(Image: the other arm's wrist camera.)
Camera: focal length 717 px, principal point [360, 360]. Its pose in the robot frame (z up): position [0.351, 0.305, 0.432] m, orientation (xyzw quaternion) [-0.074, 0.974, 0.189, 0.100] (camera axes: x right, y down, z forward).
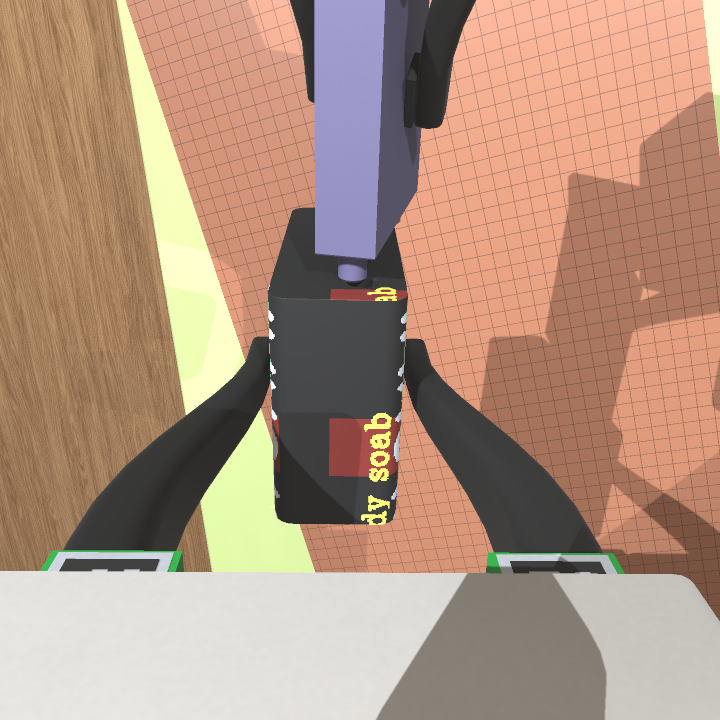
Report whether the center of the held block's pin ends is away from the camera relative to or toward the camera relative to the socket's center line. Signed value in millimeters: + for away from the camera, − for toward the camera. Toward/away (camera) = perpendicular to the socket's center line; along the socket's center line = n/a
1
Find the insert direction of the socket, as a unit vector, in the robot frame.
[-0.07, 1.00, -0.07]
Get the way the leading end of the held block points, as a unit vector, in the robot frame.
[-0.06, 0.99, -0.09]
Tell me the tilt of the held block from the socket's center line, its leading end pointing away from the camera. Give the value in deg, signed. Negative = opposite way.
1
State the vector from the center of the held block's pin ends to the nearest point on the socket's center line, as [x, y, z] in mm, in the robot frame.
[2.4, 0.3, 1.6]
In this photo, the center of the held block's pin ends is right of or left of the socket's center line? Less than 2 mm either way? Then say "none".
Right
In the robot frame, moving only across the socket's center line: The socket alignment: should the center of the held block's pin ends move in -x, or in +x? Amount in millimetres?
2 mm +x
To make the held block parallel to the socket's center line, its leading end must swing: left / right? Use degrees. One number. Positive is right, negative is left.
0
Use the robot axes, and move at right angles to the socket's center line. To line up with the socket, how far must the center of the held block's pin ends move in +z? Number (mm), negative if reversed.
2
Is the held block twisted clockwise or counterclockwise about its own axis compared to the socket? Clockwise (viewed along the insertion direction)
Clockwise
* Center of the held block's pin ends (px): [372, 247]
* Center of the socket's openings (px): [361, 250]
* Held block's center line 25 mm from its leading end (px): [376, 143]
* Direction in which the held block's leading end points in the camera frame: [-0.03, 0.89, 0.45]
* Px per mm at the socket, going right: 4.1
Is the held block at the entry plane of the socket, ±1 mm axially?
Yes
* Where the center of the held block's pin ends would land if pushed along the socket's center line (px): [372, 249]
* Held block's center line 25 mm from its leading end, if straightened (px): [376, 143]
